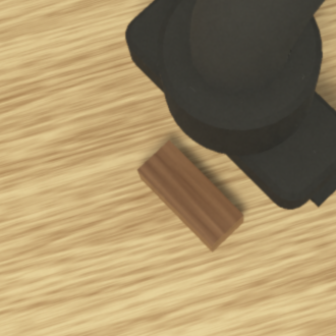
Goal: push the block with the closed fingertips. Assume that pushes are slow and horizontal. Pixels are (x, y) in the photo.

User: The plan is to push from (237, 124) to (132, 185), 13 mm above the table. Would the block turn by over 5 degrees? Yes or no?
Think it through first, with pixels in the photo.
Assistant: In the photo, it goes mostly left.
The center of mass is at (191, 196).
The push's line passes above the center of mass.
Pushing left, above the center of mass, turns it counterclockwise.
Answer: Yes
